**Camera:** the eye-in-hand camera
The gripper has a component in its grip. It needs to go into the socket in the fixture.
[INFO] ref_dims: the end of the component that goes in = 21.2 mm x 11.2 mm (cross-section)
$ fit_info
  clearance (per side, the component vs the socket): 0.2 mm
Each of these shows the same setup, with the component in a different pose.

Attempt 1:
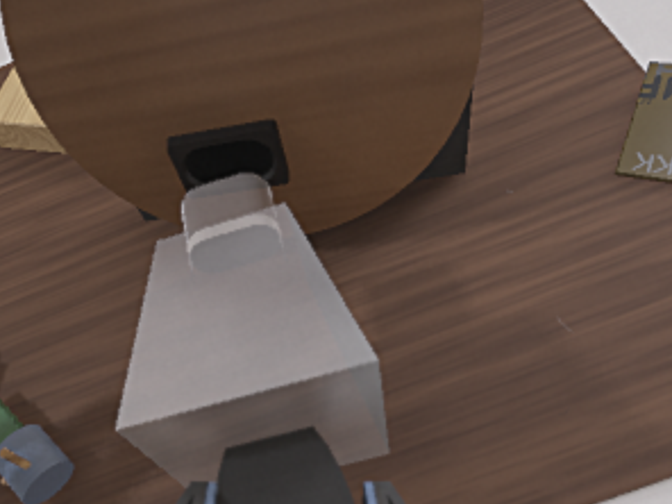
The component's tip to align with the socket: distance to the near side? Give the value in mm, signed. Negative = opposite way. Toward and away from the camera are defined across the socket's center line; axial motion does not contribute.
-2
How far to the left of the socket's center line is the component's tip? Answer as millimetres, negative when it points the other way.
1

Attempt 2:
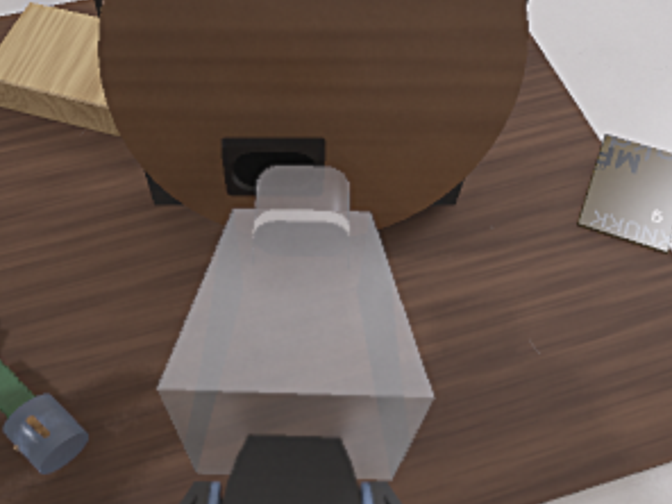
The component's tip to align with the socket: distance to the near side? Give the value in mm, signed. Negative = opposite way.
-15
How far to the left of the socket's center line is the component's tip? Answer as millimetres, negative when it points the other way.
-7

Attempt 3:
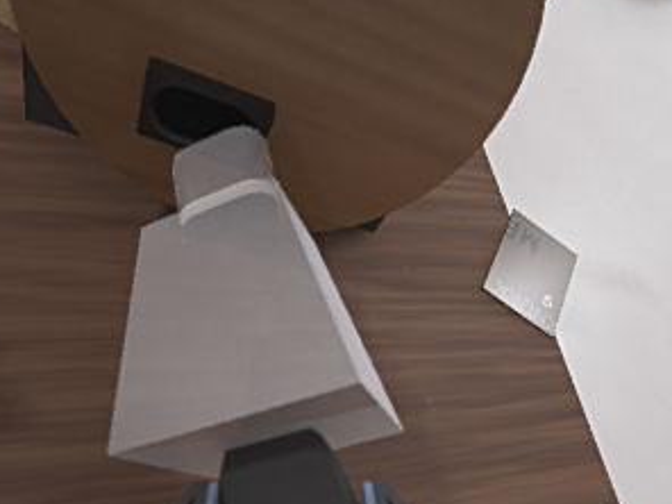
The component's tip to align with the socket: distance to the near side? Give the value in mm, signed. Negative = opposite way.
1
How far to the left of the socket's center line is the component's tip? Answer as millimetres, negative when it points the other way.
-4

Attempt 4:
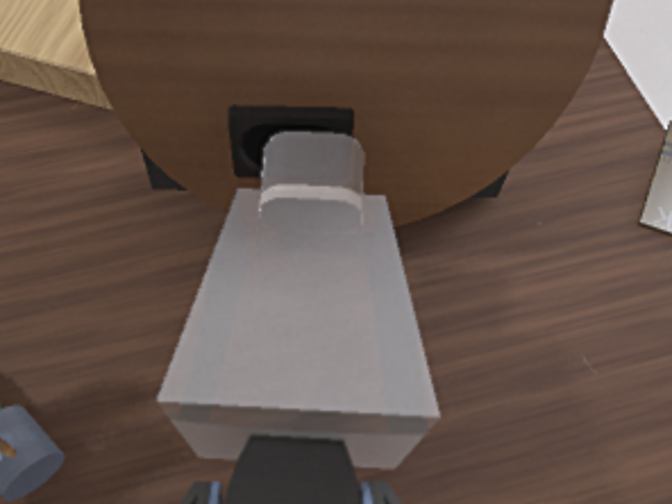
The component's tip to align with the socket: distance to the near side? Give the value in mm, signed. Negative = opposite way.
-4
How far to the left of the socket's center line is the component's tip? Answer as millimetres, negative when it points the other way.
-5

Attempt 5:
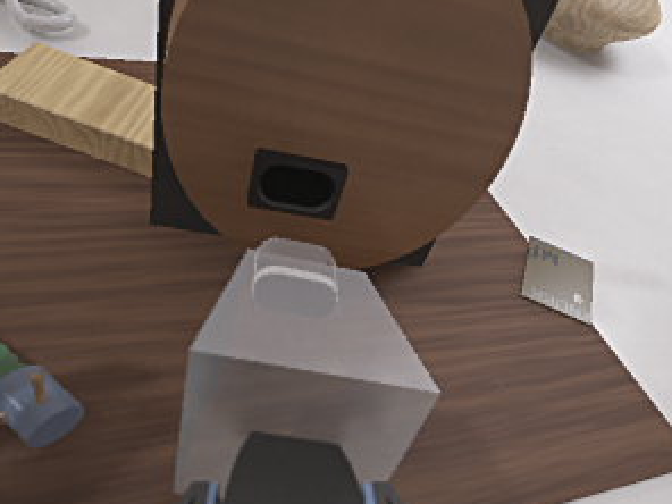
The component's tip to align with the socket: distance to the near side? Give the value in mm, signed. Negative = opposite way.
1
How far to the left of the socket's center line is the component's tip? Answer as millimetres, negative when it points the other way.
2

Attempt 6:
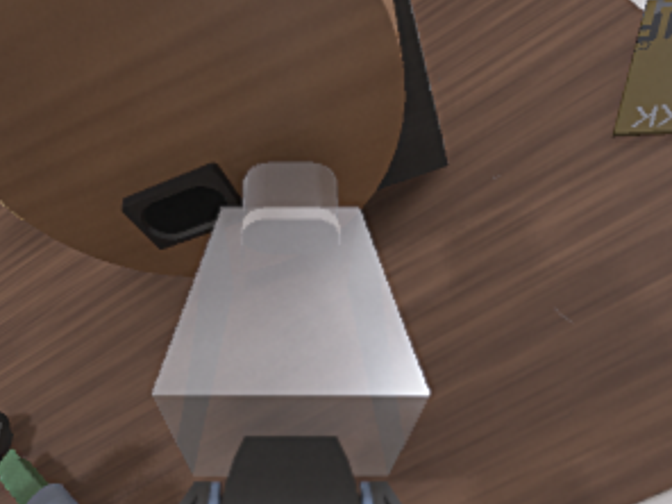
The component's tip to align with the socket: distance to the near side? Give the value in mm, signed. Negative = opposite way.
-13
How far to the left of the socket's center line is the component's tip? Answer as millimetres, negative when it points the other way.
-25

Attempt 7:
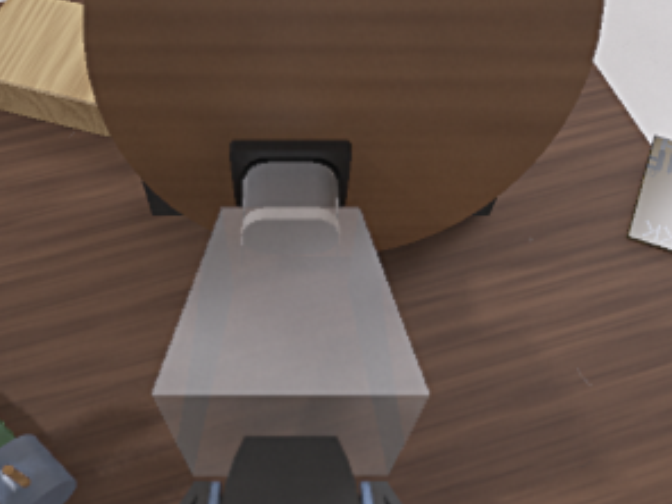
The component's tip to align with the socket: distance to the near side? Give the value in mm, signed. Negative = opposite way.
0
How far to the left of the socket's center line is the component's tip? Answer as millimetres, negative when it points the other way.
0

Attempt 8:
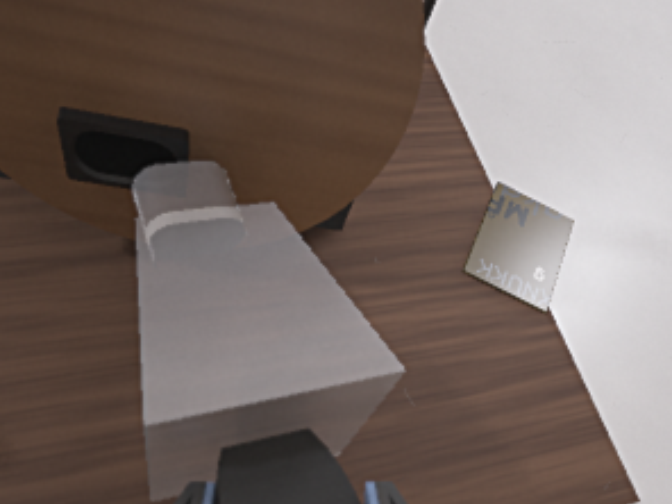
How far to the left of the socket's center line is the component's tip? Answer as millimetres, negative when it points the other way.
-12
